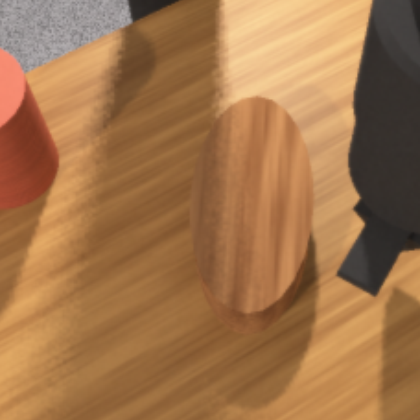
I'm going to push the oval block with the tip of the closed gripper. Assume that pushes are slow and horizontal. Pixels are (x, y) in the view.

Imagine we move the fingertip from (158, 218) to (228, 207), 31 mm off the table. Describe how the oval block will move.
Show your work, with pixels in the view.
In the view, it goes mostly right.
The center of mass is at (252, 212). Projected to the push's height, it's at (252, 201).
The push's line passes through the center of mass.
Pushing right, through the center of mass, slides it with almost no turn.
Answer: It slides along with almost no turn.
